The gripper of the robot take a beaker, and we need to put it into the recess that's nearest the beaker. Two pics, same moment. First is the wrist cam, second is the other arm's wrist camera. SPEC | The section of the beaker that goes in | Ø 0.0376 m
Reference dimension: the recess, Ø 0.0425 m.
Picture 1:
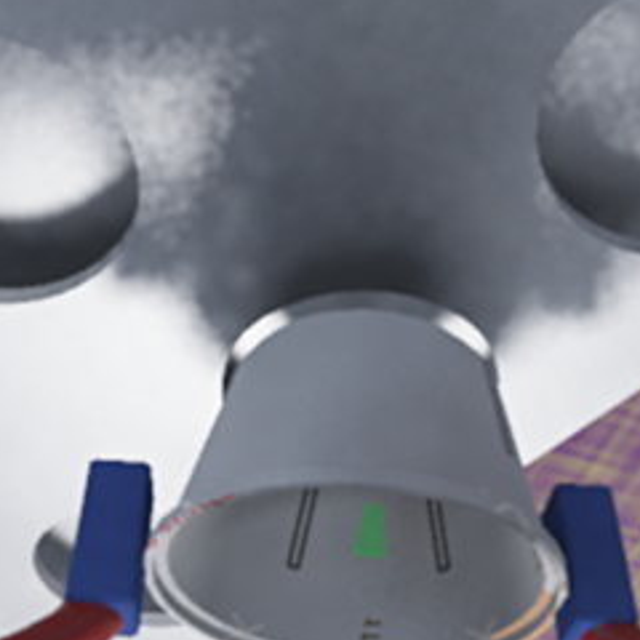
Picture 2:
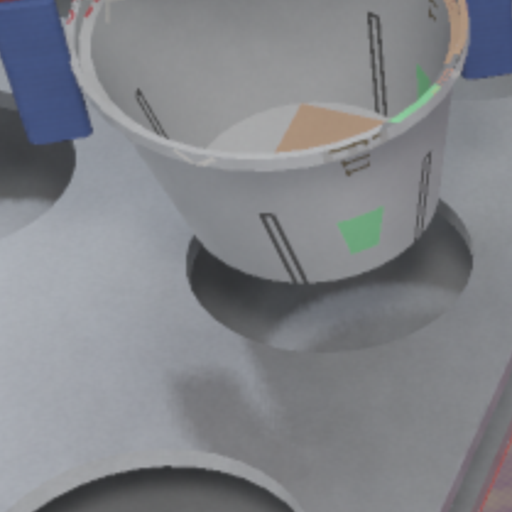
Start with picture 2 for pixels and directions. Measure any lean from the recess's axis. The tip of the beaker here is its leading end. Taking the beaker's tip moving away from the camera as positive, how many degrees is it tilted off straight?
6°
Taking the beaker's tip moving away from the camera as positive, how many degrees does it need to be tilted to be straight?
-6°
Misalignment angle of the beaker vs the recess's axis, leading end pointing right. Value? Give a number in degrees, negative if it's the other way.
3
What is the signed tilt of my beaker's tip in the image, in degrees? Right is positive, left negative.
3°
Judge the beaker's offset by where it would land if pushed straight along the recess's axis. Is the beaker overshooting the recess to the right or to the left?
left
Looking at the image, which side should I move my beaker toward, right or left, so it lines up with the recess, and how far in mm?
Right, 1.1 mm
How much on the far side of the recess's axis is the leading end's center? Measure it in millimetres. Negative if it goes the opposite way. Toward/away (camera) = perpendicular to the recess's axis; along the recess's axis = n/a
6.9
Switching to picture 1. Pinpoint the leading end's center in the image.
(366, 401)
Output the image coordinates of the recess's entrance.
(360, 397)
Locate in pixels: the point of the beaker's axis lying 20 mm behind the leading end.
(358, 524)
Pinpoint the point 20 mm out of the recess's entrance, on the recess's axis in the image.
(364, 504)
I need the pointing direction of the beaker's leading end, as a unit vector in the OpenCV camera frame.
[0.08, -0.82, 0.56]
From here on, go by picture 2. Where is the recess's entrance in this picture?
(332, 255)
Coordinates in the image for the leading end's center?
(313, 189)
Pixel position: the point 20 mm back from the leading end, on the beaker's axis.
(286, 83)
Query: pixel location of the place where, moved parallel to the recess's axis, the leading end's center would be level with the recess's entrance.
(319, 227)
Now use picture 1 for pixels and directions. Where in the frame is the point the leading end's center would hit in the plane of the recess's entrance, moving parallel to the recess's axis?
(364, 365)
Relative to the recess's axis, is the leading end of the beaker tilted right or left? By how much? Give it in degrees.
5 degrees right
